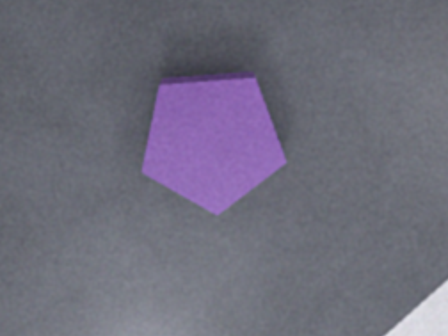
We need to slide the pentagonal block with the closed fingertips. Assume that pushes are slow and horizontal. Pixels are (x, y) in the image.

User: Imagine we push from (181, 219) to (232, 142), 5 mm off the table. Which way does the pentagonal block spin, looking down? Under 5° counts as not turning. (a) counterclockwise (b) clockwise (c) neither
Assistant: a
